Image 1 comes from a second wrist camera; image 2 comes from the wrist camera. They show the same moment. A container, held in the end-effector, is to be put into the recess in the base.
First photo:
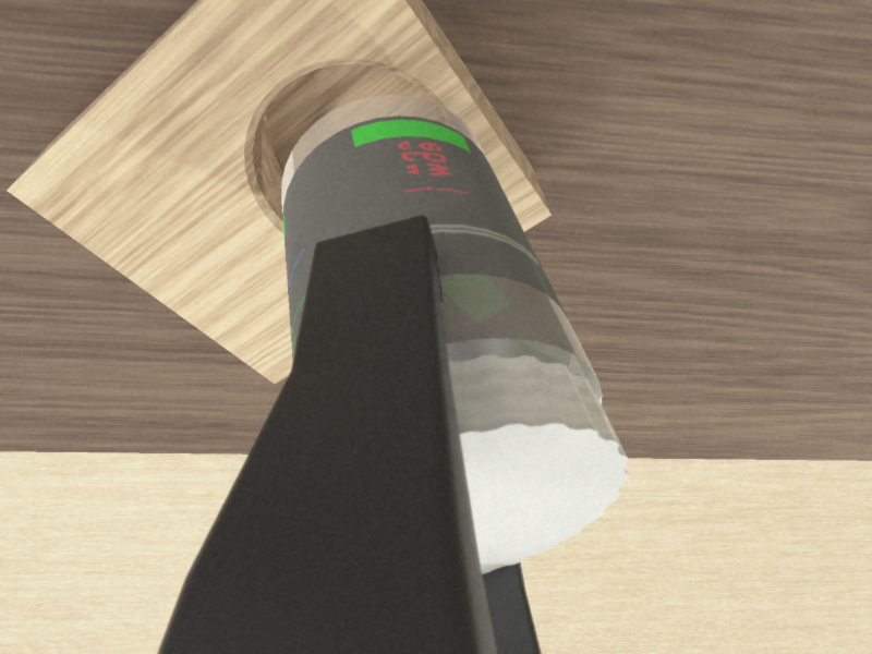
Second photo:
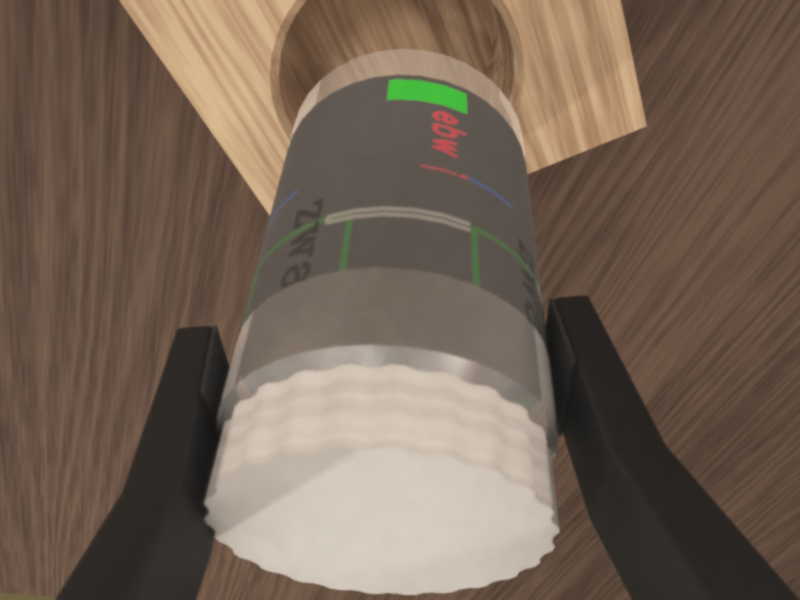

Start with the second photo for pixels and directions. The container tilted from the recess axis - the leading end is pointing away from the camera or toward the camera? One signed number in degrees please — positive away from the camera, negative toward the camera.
-6

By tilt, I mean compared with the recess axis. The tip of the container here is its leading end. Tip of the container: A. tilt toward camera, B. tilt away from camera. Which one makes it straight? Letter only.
B

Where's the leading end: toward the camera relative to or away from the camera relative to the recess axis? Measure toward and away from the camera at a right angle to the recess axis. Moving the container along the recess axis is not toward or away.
away

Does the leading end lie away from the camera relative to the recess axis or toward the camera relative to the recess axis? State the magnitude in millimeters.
8.6 mm away

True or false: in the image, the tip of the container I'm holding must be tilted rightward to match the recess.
False

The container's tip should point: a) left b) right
a
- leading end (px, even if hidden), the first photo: [386, 190]
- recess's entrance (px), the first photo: [357, 172]
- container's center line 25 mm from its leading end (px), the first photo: [402, 250]
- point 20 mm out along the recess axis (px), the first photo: [355, 208]
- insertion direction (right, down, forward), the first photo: [-0.07, -0.66, 0.75]
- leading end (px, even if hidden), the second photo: [407, 151]
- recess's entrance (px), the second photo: [398, 87]
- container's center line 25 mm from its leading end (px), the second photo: [402, 223]
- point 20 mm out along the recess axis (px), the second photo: [404, 126]
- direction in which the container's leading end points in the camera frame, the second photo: [0.05, -0.75, 0.66]
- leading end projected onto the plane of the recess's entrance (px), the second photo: [402, 120]
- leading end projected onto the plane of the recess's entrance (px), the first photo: [385, 162]

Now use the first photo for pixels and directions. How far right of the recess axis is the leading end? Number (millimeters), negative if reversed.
7.9

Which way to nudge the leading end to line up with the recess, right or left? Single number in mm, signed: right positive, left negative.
-7.9
